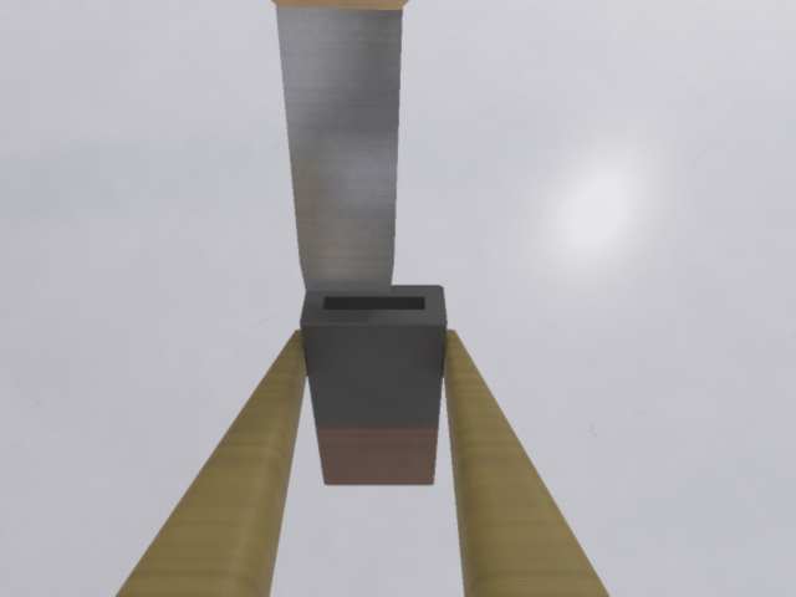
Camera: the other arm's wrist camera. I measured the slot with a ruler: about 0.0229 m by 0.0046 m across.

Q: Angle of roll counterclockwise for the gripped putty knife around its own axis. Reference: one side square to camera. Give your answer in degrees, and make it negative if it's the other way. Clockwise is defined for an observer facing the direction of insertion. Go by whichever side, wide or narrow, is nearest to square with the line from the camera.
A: -4.2

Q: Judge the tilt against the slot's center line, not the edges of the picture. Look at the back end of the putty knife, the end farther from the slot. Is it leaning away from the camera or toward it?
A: Away

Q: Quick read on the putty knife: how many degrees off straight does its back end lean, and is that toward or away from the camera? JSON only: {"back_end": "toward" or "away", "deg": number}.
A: {"back_end": "away", "deg": 1.9}

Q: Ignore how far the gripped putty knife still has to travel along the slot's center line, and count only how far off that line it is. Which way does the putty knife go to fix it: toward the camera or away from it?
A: Toward the camera, 2.2 mm.

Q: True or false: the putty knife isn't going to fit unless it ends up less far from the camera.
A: True

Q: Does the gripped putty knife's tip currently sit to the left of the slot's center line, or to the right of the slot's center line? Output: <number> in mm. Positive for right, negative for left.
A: -5.7

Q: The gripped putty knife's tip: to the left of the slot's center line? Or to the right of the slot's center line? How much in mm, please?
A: 5.7 mm left

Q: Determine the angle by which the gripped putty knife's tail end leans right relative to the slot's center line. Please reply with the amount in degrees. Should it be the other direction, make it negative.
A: 1.8

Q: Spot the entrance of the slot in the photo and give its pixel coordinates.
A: [374, 303]

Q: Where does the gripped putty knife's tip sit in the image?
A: [348, 290]

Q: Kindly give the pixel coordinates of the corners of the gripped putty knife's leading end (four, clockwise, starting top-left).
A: [305, 288], [390, 289], [390, 292], [305, 290]

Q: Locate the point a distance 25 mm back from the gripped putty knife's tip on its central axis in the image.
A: [345, 189]

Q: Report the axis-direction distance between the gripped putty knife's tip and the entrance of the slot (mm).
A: 2.4

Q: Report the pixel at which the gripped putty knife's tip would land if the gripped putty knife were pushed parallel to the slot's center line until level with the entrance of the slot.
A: [348, 298]
